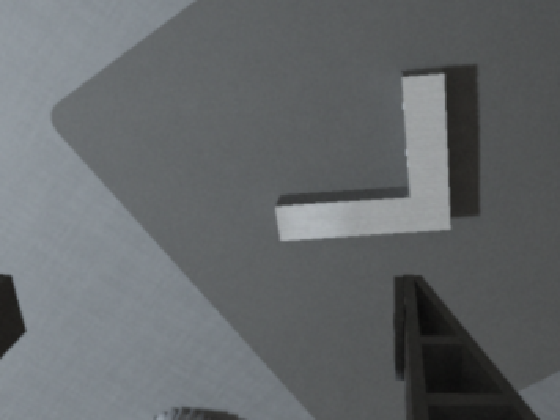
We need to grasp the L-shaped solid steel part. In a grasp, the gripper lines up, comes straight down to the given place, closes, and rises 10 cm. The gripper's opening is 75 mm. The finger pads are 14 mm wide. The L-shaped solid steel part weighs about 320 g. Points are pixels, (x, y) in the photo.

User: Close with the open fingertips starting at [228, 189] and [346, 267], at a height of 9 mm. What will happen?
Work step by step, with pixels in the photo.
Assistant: Way in: clear.
The fingers overlap it by 6 mm from their tips.
They meet a corner or a slope.
That's too steep for friction to hold.
Answer: It slips out as the fingers close.
